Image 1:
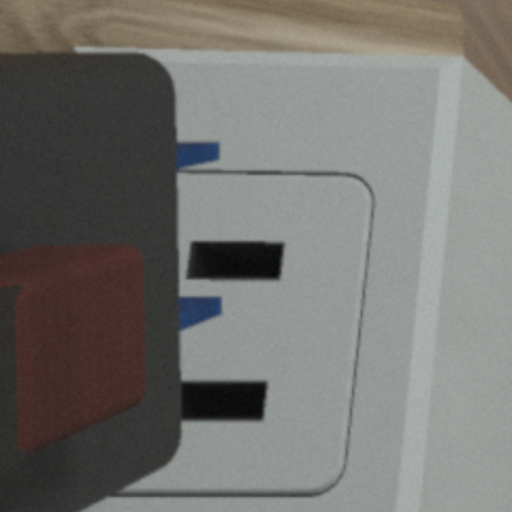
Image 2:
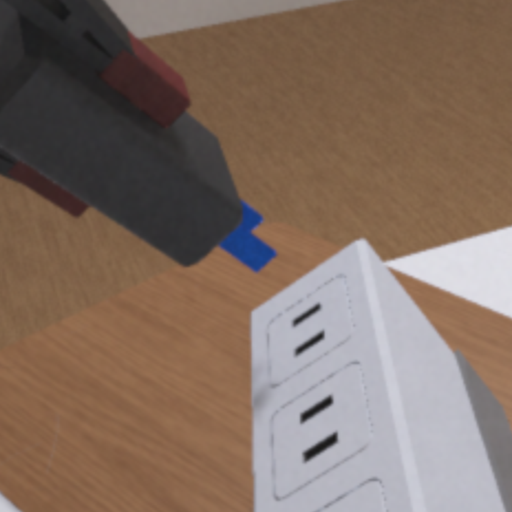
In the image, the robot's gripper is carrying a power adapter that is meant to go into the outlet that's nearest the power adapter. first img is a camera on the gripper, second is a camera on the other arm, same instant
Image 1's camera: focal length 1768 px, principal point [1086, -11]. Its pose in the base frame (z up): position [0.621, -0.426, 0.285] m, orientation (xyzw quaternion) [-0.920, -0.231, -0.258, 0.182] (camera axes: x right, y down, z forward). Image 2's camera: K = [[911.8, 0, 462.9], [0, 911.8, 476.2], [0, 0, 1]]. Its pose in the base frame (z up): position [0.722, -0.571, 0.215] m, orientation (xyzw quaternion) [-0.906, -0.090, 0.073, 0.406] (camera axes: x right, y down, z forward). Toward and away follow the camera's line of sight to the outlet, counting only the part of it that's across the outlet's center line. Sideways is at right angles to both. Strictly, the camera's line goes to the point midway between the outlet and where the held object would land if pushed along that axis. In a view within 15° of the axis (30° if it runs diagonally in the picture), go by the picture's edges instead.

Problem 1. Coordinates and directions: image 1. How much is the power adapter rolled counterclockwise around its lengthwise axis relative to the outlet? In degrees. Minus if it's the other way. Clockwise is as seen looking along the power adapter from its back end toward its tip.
1
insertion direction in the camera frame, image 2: [0.51, 0.58, 0.63]
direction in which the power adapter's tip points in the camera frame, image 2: [0.53, 0.33, 0.78]
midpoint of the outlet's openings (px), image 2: [307, 329]
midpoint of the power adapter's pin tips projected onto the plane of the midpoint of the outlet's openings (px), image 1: [267, 255]
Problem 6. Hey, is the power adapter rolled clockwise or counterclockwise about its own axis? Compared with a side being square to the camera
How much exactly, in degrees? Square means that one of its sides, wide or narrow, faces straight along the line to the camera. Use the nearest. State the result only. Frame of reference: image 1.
15 degrees clockwise
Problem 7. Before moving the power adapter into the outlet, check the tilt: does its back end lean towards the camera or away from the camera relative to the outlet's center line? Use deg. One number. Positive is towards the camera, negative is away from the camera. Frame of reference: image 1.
-2
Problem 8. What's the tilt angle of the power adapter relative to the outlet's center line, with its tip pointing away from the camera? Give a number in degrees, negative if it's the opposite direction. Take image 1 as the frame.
-2
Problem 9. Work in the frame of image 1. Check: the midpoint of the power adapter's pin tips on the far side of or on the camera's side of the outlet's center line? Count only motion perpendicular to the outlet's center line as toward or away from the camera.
camera's side
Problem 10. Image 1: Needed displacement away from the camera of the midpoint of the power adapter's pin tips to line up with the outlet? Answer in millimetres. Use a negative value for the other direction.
1
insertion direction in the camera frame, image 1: [-0.10, 0.26, 0.96]
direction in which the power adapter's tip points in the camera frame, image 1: [0.01, -0.01, 1.00]
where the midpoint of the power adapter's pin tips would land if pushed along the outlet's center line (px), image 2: [315, 307]
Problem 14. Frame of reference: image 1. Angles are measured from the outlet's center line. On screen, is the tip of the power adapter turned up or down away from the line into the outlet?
up
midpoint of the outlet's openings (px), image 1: [226, 330]
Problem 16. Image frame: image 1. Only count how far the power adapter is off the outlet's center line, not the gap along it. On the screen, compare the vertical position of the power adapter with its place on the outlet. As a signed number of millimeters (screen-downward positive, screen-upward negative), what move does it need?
+7 mm
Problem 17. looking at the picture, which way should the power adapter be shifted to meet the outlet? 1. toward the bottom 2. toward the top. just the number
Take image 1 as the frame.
1
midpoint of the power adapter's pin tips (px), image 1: [185, 227]
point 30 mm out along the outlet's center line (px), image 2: [219, 231]
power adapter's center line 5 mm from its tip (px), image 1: [152, 237]
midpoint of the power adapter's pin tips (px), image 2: [260, 244]
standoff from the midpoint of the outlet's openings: 20 mm
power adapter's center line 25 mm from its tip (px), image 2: [172, 179]
